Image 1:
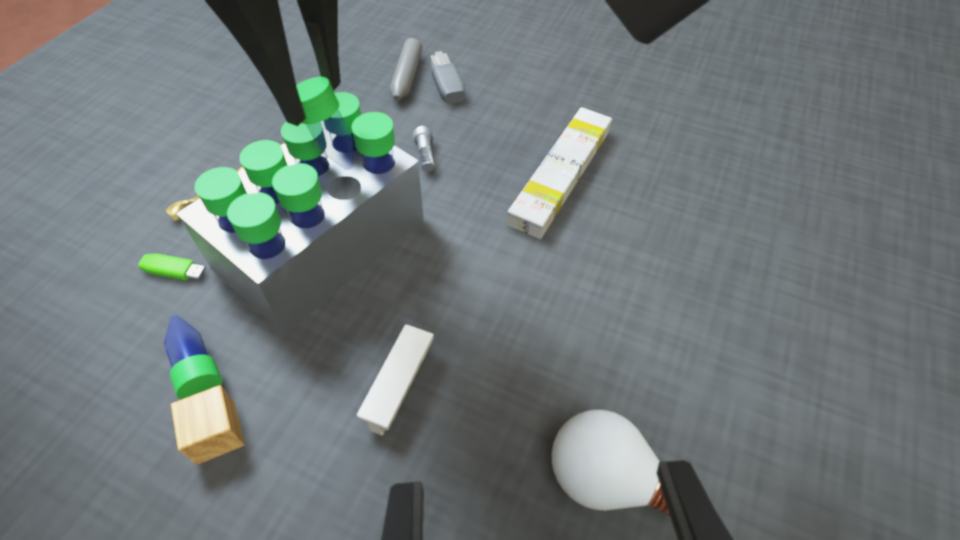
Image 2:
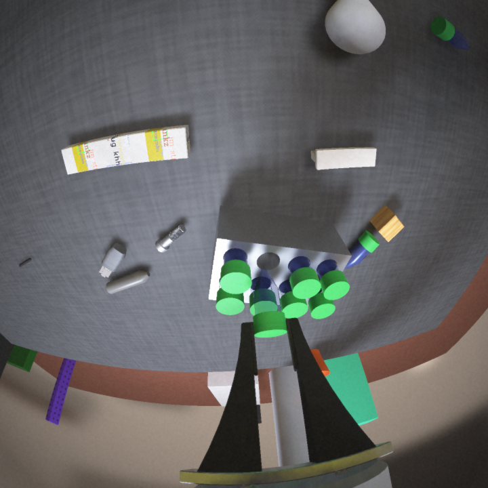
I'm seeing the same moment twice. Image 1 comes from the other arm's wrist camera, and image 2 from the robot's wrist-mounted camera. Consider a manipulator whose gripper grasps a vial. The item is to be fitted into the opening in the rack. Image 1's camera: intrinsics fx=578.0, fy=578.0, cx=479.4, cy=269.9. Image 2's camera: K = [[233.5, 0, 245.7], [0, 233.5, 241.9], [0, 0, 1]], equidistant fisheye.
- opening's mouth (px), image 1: (344, 187)
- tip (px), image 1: (349, 168)
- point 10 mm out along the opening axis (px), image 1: (340, 173)
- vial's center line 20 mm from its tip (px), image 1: (330, 133)
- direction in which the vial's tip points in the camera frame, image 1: [0.26, 0.66, 0.70]
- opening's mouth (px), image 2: (268, 261)
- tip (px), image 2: (263, 270)
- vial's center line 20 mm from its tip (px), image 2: (266, 298)
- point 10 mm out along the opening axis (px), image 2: (270, 271)
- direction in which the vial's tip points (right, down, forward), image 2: [-0.07, -0.81, 0.58]
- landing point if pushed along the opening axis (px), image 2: (261, 260)
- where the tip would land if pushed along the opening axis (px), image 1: (352, 182)
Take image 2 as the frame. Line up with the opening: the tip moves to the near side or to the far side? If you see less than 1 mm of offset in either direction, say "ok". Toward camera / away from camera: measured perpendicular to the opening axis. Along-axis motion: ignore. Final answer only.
far side
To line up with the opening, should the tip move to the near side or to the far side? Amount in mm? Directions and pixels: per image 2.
2.3 mm to the far side
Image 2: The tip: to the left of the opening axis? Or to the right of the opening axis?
left
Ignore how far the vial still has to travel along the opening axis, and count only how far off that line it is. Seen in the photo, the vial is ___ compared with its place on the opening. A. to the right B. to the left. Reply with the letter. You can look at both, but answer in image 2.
B
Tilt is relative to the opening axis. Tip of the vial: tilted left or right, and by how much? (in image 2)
Right by 2°
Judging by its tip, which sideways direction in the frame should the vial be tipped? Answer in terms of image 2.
Left
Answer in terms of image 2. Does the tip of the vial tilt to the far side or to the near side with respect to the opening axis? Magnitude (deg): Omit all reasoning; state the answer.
17° to the near side
